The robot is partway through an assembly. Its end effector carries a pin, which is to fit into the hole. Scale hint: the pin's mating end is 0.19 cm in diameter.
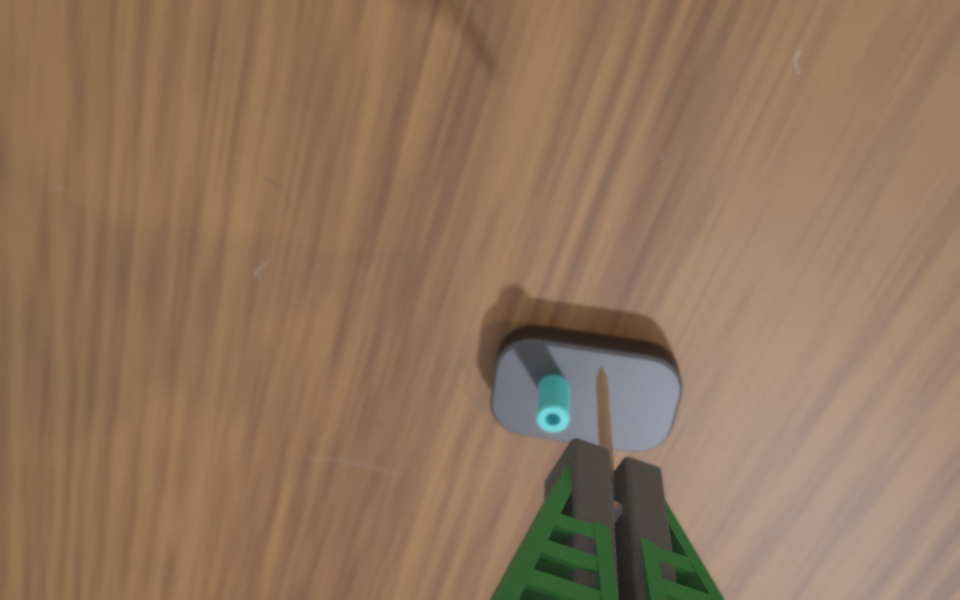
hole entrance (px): (552,419)
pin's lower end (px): (601,367)
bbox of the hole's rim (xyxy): [544, 412, 560, 426]
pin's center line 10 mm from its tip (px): (603,411)
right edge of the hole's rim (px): (560,419)
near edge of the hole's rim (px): (552,412)
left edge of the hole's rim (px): (544,419)
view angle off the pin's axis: 39°
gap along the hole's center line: 19.3 mm
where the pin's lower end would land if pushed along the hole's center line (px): (597,309)

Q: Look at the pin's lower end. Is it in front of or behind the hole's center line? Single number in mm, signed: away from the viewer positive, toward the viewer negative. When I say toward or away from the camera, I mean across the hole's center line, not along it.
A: -23.7

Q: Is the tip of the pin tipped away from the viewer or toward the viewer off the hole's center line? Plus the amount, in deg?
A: 7° toward

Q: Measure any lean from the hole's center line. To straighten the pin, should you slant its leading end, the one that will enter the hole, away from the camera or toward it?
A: away

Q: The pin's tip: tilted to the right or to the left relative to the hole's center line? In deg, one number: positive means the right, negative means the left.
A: 0
